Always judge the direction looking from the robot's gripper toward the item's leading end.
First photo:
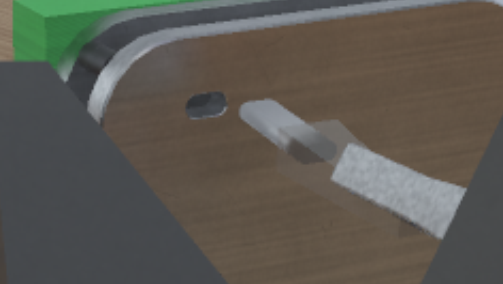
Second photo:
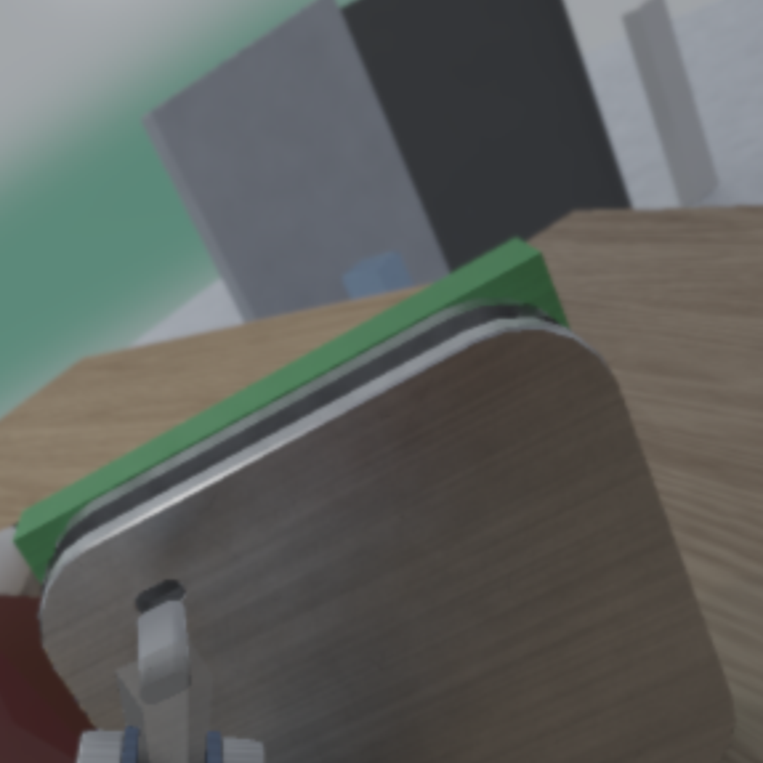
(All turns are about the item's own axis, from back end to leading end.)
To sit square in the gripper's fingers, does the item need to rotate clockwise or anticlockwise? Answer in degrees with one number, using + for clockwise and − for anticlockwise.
32
